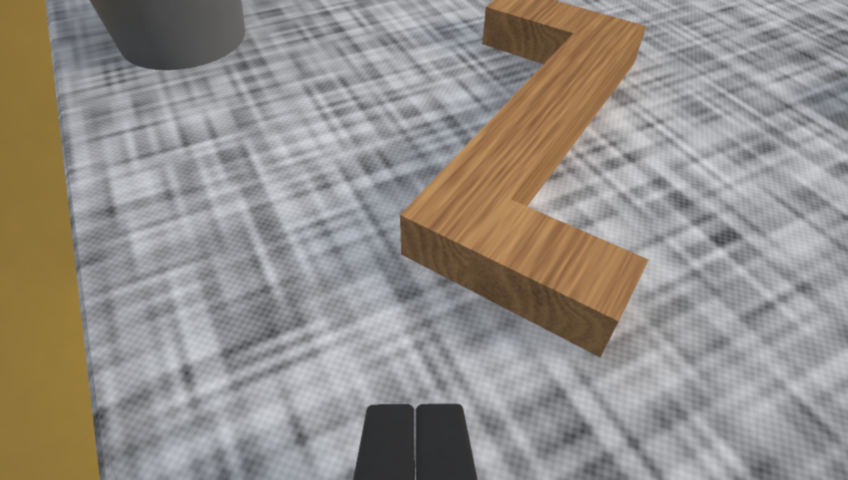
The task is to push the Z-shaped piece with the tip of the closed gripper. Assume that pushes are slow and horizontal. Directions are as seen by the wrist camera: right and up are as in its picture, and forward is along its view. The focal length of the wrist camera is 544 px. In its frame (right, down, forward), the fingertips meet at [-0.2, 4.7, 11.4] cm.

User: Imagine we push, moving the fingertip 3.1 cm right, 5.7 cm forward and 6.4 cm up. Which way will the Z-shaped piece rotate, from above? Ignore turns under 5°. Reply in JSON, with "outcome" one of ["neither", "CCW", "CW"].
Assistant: {"outcome": "neither"}

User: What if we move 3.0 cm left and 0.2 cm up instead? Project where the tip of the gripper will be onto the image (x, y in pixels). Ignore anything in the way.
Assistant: [269, 454]
